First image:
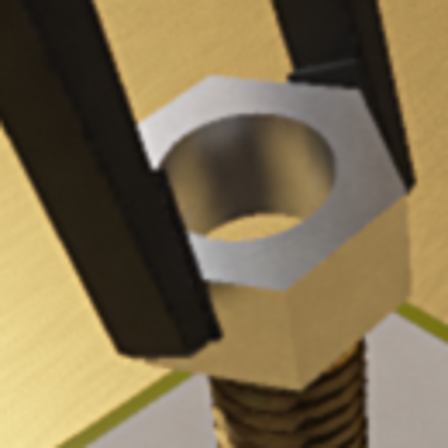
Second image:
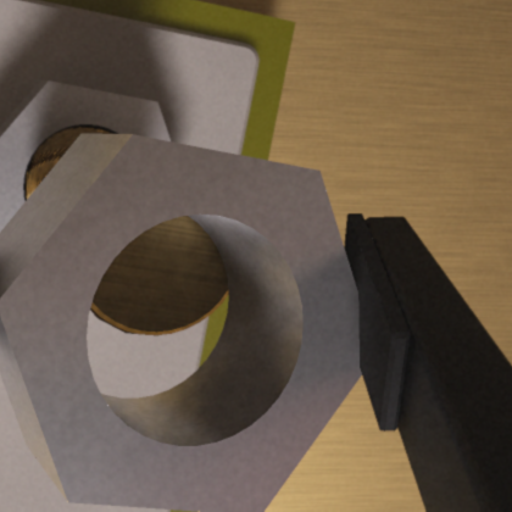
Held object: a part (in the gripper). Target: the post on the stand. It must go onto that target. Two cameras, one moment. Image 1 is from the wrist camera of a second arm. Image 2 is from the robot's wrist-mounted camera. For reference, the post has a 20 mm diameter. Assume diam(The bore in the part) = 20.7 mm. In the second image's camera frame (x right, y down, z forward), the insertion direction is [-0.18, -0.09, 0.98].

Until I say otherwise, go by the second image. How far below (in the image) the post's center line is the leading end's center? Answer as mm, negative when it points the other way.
4.9
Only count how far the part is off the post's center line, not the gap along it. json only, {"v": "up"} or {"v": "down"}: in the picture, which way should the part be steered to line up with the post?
{"v": "up"}
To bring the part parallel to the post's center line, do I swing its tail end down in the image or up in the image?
Down
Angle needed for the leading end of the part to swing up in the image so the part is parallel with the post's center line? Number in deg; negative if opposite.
3
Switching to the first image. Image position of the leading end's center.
x=262, y=275
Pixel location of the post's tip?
x=283, y=318
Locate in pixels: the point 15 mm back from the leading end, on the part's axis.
x=246, y=186
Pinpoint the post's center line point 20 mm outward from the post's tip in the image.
x=271, y=180
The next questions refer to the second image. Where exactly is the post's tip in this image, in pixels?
x=158, y=248
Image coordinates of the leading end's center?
x=137, y=299
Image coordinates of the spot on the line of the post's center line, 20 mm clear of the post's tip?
x=203, y=287
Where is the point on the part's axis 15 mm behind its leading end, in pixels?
x=190, y=326
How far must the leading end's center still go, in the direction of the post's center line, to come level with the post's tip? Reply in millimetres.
2.6 mm
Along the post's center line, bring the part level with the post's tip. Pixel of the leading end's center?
x=133, y=294
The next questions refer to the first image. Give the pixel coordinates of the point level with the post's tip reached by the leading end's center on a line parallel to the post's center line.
x=263, y=292
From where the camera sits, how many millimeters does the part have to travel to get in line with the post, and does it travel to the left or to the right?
2.1 mm, to the right
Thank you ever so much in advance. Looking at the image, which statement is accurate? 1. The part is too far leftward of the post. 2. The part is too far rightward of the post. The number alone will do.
1
